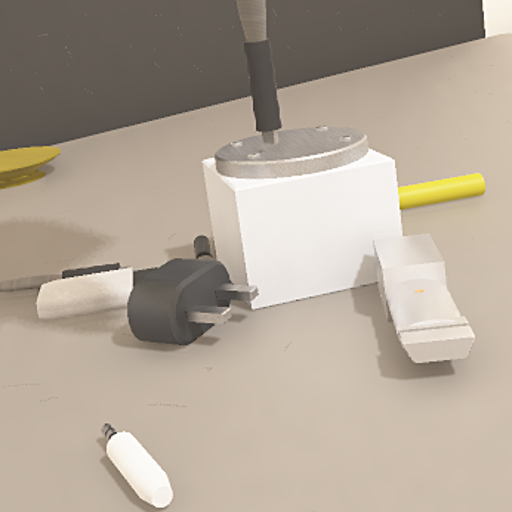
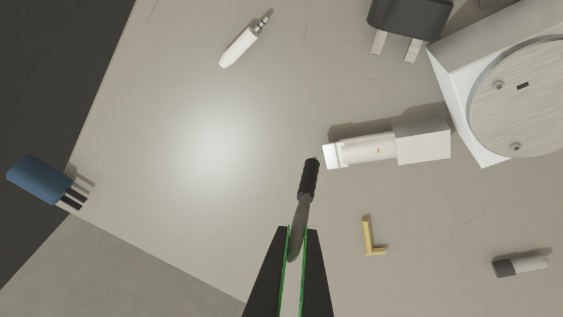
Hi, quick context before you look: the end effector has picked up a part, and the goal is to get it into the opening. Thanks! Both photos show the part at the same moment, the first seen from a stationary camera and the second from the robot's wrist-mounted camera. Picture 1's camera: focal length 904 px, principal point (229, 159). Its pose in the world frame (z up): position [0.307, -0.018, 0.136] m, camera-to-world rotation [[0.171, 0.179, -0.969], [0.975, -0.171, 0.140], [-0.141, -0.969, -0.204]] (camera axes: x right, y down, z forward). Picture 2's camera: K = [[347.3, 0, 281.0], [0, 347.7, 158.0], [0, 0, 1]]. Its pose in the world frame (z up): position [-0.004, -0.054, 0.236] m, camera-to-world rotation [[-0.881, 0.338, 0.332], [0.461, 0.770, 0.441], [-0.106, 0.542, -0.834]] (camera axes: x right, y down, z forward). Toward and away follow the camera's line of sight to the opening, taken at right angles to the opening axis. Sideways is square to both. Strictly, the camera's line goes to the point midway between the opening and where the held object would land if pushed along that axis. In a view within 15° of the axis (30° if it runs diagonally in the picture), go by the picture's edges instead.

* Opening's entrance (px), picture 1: (261, 151)
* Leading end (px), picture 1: (271, 143)
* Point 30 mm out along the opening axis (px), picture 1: (251, 81)
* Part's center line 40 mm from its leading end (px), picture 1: (252, 12)
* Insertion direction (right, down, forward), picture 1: [0.14, 0.97, 0.20]
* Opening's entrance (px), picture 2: (522, 85)
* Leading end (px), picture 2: (313, 159)
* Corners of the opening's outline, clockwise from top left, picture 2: (516, 86), (528, 81), (529, 85), (517, 90)
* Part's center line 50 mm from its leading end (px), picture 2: (298, 226)
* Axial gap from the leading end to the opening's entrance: 24.0 mm
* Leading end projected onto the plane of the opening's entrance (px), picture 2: (314, 136)
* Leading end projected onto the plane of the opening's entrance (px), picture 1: (281, 218)
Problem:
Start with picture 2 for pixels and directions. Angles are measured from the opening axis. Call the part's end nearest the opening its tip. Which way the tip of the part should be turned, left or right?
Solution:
It should be turned to the left.
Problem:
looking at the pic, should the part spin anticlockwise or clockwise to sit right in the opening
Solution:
clockwise
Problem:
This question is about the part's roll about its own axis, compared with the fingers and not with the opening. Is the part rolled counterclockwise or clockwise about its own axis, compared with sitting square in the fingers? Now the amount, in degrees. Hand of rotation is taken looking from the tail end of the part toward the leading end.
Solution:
Hard to tell from this view: somewhere between 46° clockwise and 18° clockwise. I'd look again from closer, or from another side.
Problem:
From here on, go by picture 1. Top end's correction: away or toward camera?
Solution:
away
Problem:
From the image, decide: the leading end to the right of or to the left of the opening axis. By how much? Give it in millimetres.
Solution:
Right, 3.9 mm
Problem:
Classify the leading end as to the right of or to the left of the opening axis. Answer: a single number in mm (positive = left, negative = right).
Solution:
-3.9
